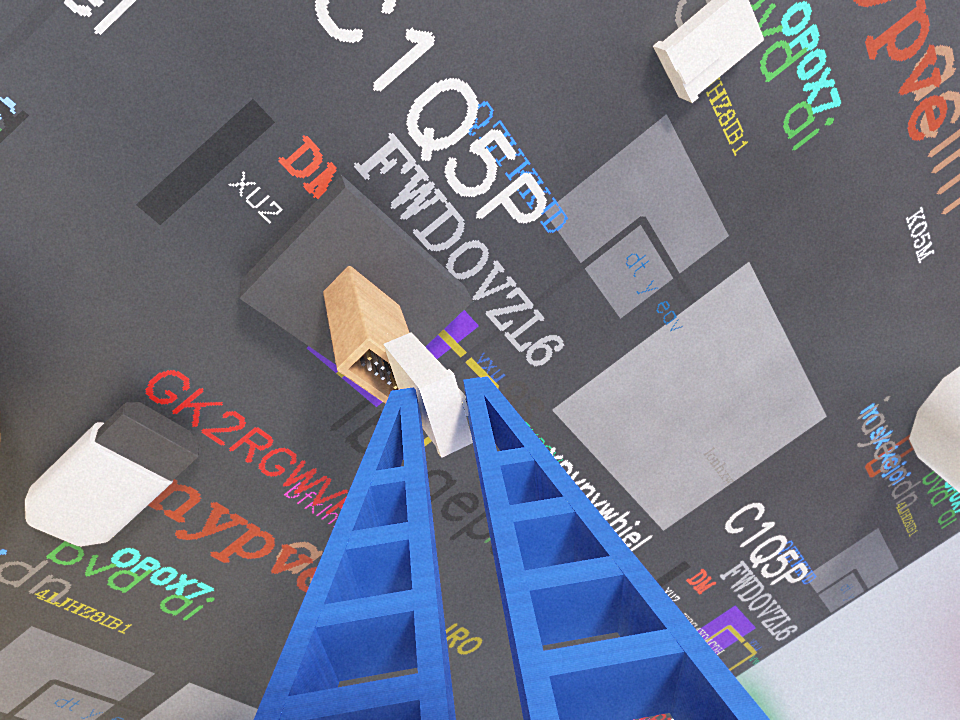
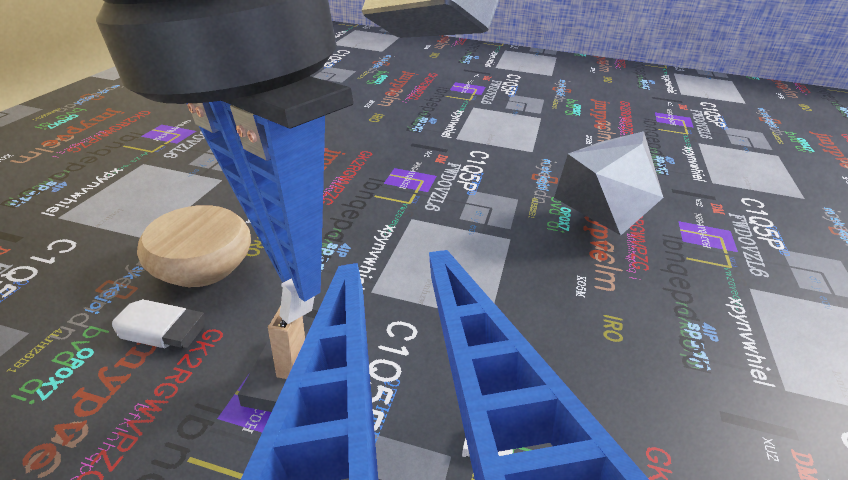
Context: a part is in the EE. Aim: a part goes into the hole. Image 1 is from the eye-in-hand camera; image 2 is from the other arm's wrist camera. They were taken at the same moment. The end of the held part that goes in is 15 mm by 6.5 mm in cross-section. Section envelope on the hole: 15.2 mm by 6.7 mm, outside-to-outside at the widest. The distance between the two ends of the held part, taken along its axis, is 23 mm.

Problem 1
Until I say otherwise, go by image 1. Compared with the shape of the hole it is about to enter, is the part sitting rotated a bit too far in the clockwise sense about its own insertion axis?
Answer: Yes
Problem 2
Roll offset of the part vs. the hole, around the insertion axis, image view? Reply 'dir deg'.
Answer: cw 31
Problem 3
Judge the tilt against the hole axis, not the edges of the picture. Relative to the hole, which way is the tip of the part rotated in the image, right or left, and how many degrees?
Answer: Left, 11 degrees
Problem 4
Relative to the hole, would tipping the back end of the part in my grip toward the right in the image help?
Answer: No
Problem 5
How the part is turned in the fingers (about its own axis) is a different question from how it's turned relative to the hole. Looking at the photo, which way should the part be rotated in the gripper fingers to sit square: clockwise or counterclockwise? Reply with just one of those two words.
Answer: clockwise
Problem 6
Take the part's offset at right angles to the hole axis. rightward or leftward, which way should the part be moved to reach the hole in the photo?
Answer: leftward
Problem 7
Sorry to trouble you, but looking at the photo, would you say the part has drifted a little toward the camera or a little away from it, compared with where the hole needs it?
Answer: toward
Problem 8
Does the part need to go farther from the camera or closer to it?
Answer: Farther from the camera, by 3.2 mm.
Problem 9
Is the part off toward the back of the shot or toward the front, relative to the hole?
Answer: Toward the front
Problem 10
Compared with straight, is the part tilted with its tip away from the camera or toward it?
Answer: It's tilted with its tip away from the camera.
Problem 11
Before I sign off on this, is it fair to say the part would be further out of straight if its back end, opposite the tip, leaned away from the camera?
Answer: No
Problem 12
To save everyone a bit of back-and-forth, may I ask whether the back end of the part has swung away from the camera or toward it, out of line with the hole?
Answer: Toward
